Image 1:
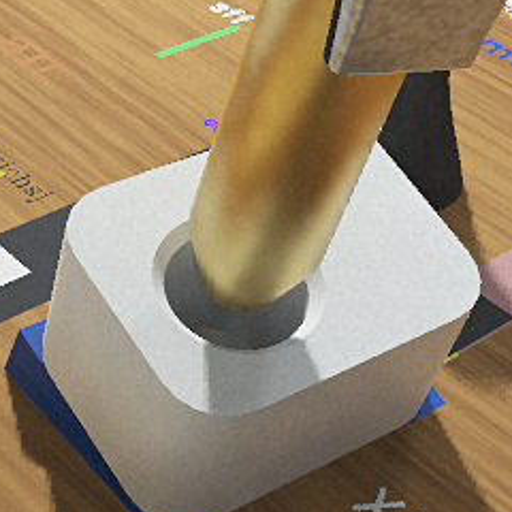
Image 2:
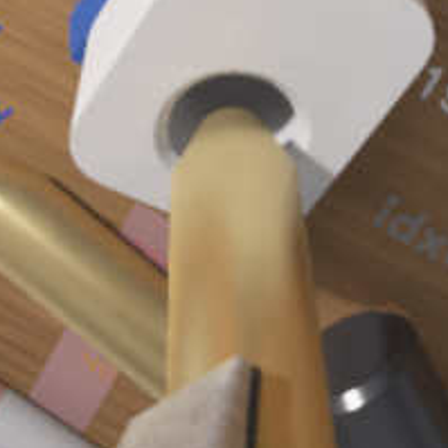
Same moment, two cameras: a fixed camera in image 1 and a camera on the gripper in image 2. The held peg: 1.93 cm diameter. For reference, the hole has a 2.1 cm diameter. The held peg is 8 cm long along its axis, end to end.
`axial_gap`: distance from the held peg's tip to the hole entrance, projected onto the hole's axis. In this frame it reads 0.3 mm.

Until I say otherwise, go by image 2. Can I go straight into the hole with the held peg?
Yes. It's lined up and straight, so guide it straight in.
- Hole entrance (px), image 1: [240, 280]
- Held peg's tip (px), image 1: [239, 278]
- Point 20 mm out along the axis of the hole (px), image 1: [271, 189]
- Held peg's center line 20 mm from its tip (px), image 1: [274, 190]
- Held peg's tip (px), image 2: [231, 136]
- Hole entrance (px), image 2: [232, 135]
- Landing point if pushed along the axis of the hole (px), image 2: [231, 135]
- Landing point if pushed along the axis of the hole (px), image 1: [239, 280]
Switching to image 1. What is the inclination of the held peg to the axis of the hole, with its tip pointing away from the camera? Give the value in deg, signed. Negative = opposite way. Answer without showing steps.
1
